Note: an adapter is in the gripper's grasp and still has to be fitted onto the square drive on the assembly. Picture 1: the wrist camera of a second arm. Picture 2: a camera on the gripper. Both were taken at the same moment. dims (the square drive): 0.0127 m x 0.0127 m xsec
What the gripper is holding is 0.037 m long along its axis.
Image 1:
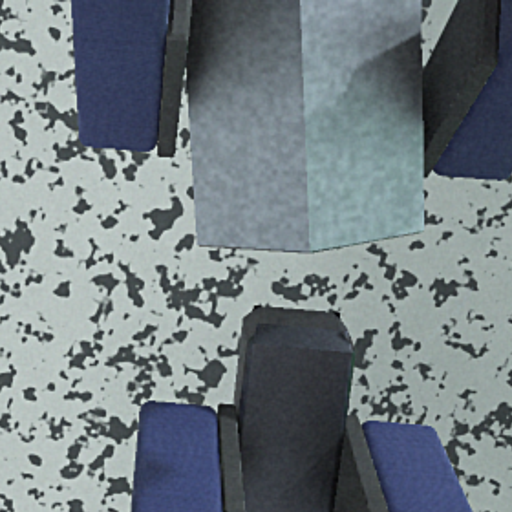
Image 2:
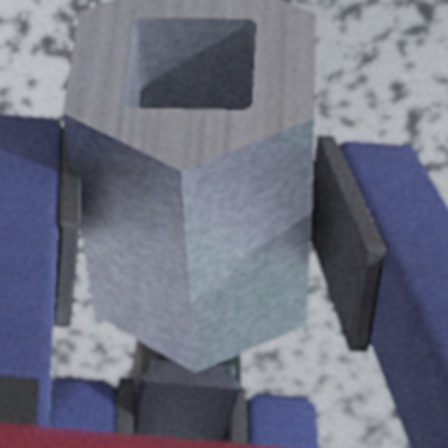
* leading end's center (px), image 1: (308, 227)
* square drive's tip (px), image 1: (299, 317)
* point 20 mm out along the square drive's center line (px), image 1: (321, 148)
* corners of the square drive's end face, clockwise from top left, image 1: (253, 303), (339, 310), (349, 332), (257, 324)
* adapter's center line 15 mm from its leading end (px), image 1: (303, 98)
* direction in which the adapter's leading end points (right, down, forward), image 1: [0.09, 0.94, 0.32]
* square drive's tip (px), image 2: (193, 333)
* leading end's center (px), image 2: (202, 271)
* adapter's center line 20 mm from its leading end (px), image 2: (196, 167)
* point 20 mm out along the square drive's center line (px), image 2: (214, 239)
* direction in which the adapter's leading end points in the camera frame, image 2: [0.14, 0.66, 0.74]
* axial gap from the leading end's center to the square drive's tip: 10.4 mm
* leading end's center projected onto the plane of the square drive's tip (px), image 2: (192, 318)
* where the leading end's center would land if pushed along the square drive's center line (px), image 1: (297, 312)
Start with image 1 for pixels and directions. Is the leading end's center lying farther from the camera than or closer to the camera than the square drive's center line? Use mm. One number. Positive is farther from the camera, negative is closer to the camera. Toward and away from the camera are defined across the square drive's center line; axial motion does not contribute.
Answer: 2.2
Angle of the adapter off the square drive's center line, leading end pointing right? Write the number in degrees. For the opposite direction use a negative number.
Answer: 9
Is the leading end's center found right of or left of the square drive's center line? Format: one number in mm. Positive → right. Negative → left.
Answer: -0.3
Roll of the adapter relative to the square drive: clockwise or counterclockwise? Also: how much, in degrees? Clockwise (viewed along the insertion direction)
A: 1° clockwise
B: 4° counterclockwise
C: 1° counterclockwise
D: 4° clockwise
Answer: D
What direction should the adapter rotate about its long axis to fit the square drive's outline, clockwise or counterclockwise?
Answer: counterclockwise
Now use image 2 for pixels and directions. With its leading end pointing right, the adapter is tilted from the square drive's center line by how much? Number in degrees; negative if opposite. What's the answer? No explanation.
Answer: 9
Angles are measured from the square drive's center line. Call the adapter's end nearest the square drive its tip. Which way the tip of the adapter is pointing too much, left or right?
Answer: It points too much to the right.
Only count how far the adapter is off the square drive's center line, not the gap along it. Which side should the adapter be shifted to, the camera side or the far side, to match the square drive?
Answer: The camera side, 2.2 mm.
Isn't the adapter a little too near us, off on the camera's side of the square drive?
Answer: No
